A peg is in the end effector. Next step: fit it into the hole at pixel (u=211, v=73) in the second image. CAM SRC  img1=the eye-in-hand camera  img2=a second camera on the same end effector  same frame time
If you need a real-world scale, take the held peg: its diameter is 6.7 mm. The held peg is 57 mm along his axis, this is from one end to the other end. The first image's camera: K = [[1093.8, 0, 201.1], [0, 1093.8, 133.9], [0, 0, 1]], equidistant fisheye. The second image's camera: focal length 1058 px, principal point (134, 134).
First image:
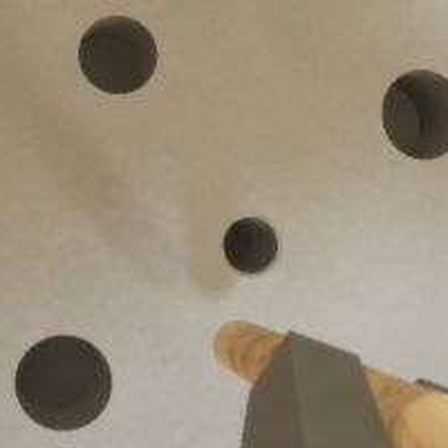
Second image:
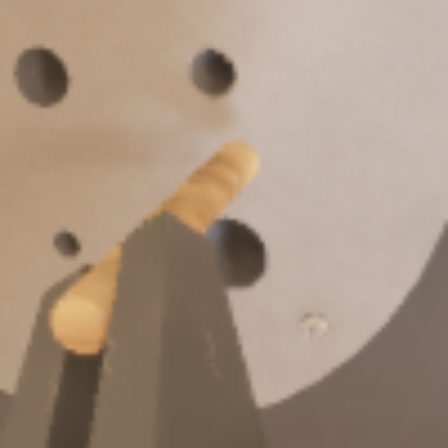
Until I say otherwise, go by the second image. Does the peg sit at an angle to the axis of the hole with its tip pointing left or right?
Left
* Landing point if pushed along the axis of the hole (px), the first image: (219, 336)
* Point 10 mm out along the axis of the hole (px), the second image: (188, 90)
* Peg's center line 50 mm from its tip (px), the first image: (398, 420)
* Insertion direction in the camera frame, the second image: [0.41, -0.30, 0.86]
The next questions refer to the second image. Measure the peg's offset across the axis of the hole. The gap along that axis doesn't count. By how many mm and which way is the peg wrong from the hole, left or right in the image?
8.8 mm right
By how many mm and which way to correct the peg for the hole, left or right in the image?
8.8 mm left
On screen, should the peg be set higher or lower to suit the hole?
higher
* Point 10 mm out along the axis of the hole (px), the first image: (270, 247)
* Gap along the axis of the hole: 10.9 mm
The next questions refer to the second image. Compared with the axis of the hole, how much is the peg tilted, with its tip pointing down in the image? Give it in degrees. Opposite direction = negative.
+1
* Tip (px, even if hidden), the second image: (239, 160)
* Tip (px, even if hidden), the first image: (237, 345)
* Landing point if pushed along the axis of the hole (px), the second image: (260, 138)
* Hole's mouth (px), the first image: (251, 245)
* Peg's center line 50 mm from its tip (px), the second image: (105, 298)
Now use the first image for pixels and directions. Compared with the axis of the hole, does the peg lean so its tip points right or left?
Left
